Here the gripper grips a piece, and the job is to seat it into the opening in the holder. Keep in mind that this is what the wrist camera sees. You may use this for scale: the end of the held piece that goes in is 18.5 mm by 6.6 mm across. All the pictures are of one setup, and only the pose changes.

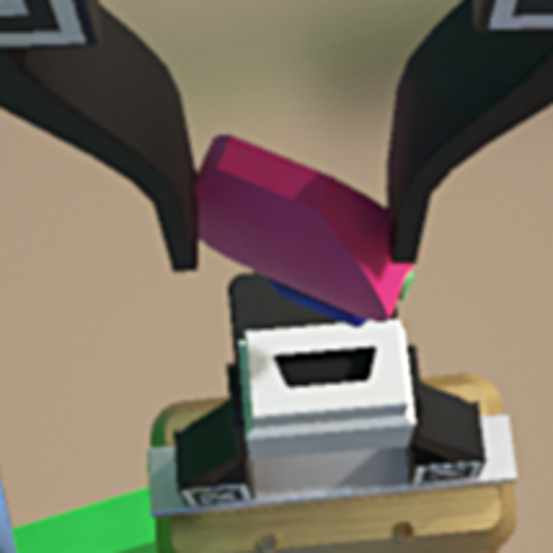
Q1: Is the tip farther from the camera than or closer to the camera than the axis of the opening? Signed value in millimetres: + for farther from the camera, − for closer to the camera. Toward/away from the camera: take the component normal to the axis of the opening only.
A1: 4.5
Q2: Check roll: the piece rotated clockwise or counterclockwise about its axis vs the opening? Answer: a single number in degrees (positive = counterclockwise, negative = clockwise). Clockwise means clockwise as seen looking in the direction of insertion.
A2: -30.8
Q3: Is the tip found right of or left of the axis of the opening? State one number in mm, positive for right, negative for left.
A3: -0.5
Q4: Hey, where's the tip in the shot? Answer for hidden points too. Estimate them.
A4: (326, 294)
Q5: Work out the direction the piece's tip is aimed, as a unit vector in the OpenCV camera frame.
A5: [0.13, 0.08, 0.99]
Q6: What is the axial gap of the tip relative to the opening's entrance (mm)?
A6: 21.5 mm

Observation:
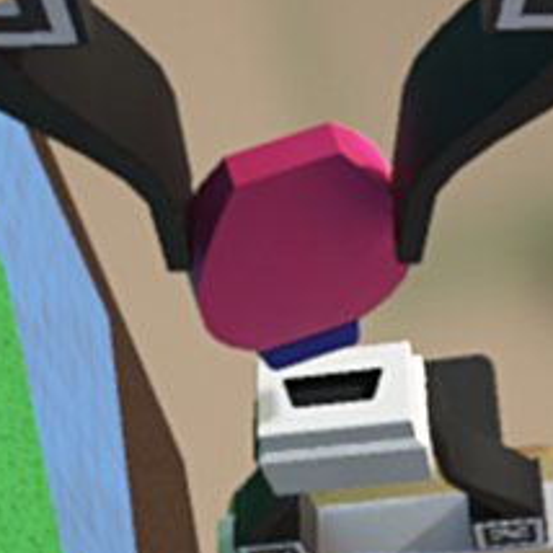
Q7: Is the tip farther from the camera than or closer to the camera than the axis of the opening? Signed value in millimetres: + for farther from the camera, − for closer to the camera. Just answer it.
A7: -3.8
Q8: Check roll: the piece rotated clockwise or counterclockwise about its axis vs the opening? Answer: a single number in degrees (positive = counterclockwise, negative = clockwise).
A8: 16.4
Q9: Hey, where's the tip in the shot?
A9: (309, 341)
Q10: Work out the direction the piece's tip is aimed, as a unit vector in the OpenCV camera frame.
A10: [0.07, 0.26, 0.96]
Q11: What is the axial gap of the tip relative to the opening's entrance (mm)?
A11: 22.5 mm

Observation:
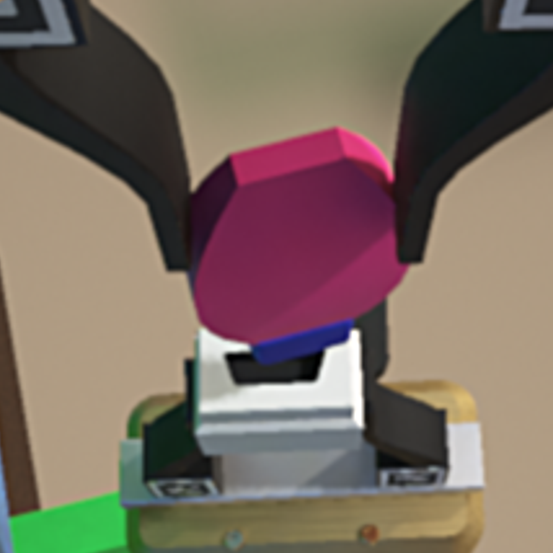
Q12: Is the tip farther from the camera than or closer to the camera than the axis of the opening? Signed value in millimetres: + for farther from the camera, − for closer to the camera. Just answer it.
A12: -3.4
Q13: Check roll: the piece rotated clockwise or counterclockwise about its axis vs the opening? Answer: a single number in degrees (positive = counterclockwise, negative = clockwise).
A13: 13.3
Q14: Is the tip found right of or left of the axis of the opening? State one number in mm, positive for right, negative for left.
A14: 4.9
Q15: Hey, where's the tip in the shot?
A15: (301, 336)
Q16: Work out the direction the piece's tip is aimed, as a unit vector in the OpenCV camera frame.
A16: [0.03, 0.24, 0.97]
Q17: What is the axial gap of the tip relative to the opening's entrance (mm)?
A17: 21.9 mm

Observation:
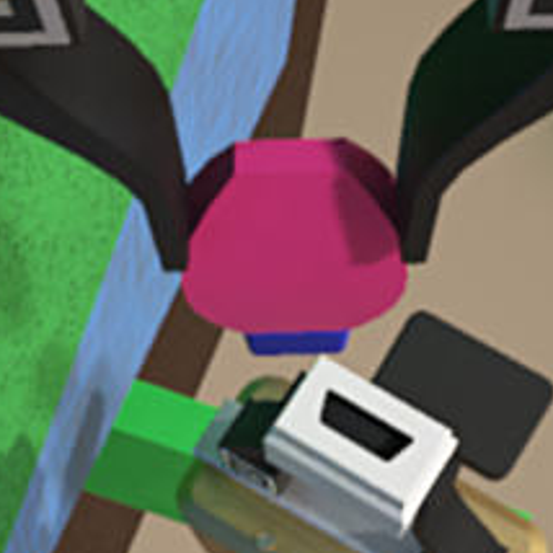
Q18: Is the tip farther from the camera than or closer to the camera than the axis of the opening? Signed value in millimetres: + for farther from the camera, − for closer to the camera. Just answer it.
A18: 6.5
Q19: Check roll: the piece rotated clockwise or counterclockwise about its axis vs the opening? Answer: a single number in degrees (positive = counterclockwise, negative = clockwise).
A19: 34.0
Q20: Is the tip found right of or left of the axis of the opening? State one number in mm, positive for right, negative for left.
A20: -12.0
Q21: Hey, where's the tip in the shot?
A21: (296, 336)
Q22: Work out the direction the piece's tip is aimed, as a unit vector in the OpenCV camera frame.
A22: [0.01, 0.24, 0.97]
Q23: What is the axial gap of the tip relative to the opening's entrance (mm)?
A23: 26.2 mm

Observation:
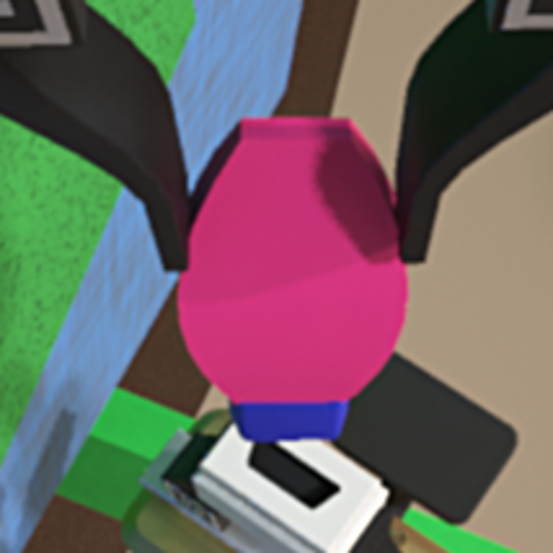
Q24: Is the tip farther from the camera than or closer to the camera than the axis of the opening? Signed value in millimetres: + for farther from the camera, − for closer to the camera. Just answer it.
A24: 0.1
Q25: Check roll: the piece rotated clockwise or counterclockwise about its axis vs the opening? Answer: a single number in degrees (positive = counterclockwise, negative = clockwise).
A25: 37.3
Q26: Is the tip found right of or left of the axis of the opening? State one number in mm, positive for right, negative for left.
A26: 0.0
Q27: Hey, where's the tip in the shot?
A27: (288, 425)
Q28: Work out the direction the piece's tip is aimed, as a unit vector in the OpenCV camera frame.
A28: [-0.02, 0.58, 0.81]
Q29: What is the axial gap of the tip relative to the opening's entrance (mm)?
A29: 27.3 mm

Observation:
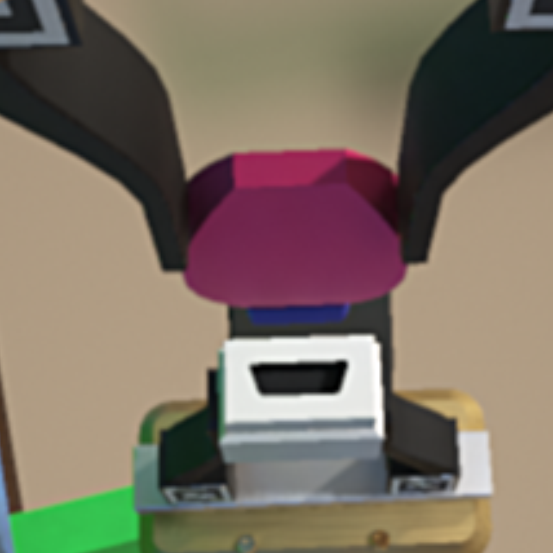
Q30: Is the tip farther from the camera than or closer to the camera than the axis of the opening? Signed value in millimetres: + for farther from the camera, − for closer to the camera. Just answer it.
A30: 2.9
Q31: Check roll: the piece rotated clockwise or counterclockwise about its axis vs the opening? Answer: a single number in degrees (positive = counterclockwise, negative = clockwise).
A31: 0.0
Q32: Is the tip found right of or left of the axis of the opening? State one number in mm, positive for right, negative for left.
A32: 0.0
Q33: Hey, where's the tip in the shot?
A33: (297, 304)
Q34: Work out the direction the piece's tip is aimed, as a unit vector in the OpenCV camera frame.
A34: [0.01, 0.12, 0.99]
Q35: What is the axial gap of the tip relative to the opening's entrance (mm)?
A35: 27.4 mm

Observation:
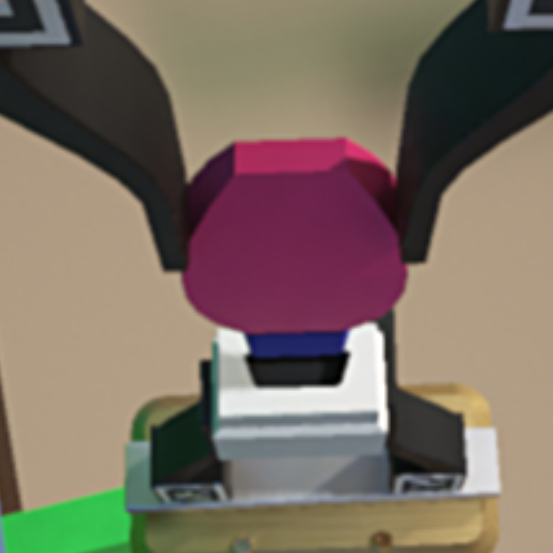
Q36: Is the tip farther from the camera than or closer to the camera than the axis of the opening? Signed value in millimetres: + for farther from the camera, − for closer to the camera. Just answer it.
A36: 0.0
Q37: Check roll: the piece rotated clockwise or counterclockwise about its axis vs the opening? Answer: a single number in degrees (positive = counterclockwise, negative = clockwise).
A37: 0.0
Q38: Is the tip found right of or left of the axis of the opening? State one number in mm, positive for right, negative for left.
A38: 0.0
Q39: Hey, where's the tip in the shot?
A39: (296, 336)
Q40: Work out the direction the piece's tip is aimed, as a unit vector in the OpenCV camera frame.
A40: [0.01, 0.24, 0.97]
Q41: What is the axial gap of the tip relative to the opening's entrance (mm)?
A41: 15.2 mm

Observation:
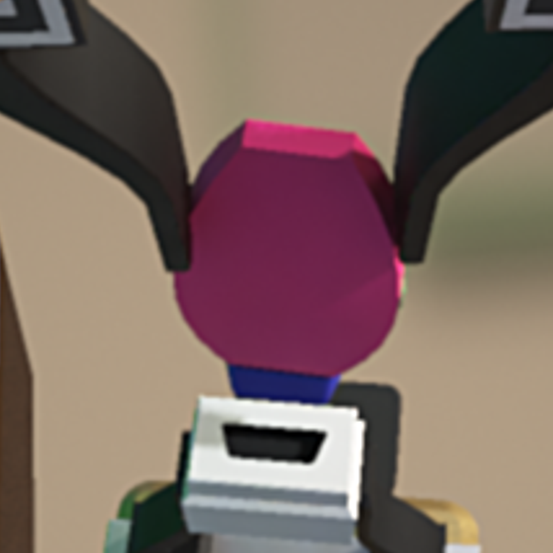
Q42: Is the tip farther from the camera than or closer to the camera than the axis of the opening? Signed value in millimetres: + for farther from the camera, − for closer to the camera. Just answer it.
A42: 1.4
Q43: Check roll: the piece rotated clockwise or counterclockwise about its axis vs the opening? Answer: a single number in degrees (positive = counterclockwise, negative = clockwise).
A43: -1.6
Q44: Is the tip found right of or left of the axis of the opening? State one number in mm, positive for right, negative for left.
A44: 1.7
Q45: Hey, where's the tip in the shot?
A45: (281, 384)
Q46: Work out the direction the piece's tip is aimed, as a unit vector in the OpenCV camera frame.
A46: [-0.05, 0.43, 0.90]
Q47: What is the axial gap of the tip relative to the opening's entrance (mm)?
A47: 19.5 mm
